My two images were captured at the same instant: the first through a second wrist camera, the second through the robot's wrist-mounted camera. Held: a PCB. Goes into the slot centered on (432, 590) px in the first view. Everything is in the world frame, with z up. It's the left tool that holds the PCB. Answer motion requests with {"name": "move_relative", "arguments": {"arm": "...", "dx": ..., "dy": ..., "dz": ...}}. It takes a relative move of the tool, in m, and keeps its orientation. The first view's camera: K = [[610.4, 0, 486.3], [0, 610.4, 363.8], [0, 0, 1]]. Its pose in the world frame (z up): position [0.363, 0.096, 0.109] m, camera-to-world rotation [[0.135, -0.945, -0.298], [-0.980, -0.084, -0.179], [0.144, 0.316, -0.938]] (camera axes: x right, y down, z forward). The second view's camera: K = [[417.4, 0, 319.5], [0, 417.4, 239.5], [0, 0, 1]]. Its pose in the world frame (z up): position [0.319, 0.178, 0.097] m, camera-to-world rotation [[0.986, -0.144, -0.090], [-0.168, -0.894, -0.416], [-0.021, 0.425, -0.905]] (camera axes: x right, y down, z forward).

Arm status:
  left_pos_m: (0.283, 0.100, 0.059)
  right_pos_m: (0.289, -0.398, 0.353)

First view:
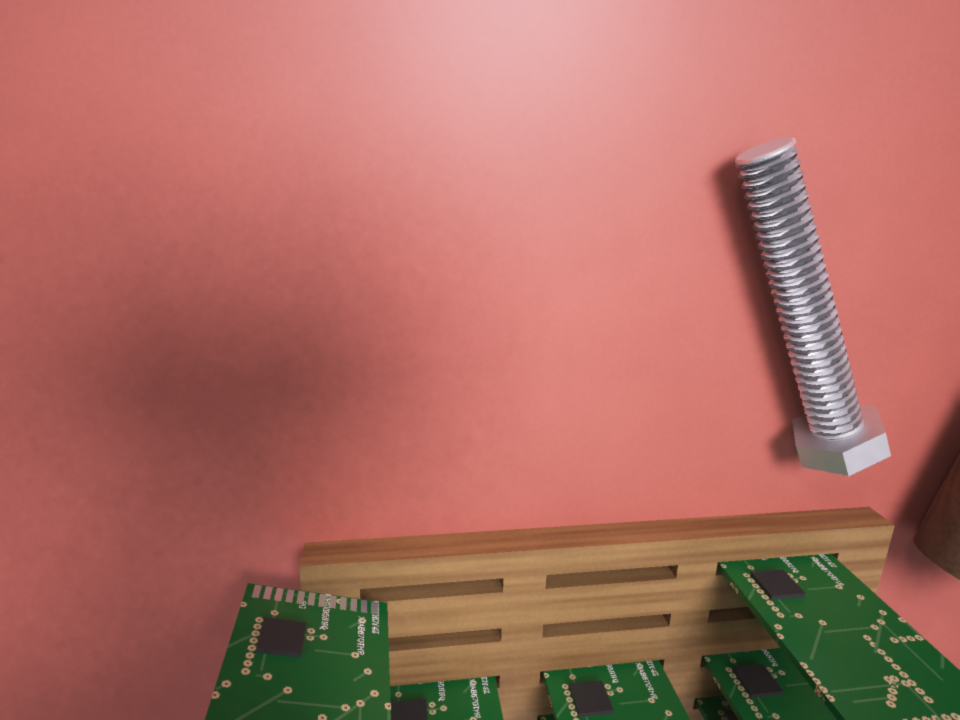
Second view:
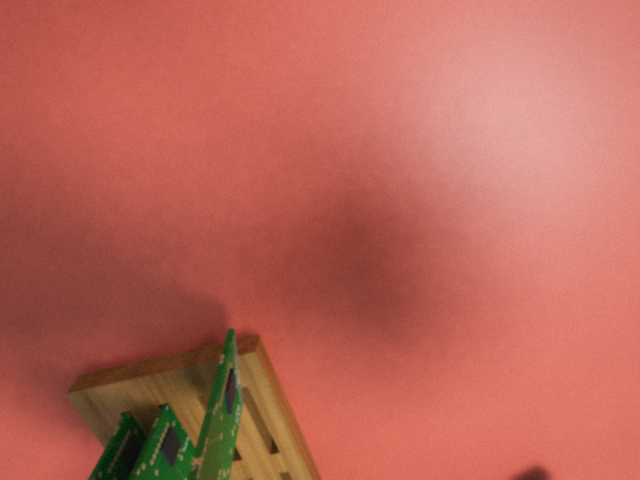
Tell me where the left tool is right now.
(0.283, 0.100, 0.059)

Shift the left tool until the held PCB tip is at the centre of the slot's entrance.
{"name": "move_relative", "arguments": {"arm": "left", "dx": 0.001, "dy": -0.022, "dz": 0.000}}

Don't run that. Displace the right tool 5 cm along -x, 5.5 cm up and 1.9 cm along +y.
{"name": "move_relative", "arguments": {"arm": "right", "dx": -0.050, "dy": 0.019, "dz": 0.055}}
